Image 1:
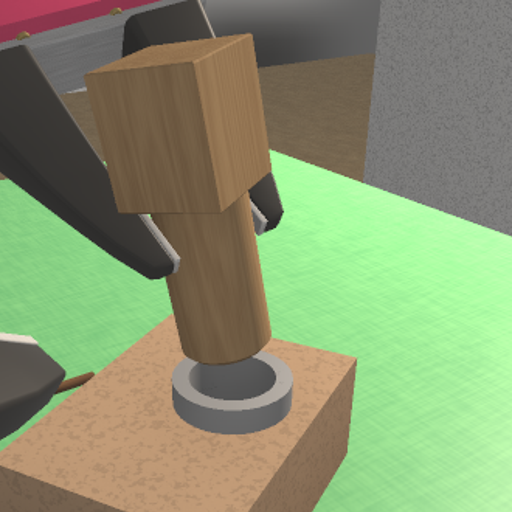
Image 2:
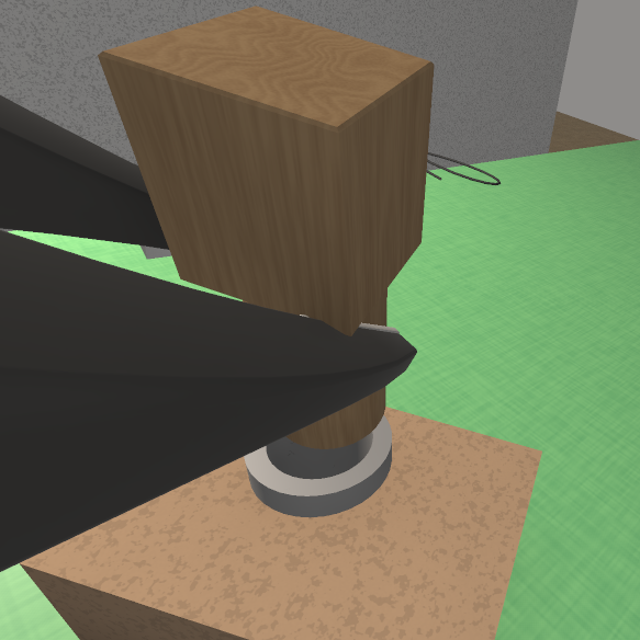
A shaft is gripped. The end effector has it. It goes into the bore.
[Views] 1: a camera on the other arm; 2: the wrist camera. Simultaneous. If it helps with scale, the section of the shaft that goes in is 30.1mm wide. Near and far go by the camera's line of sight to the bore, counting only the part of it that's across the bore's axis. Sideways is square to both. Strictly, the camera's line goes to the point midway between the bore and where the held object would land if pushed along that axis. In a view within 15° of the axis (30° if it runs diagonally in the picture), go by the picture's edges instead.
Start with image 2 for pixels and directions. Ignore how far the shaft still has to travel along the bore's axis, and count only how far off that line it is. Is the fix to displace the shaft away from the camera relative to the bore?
Yes
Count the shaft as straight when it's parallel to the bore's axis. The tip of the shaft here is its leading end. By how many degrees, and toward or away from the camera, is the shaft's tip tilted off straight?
10 degrees, away from the camera.
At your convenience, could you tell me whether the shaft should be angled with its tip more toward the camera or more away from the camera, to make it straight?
Toward
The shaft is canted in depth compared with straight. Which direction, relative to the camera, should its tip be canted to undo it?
Toward the camera
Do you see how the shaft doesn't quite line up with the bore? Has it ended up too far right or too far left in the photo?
It's ended up too far right.
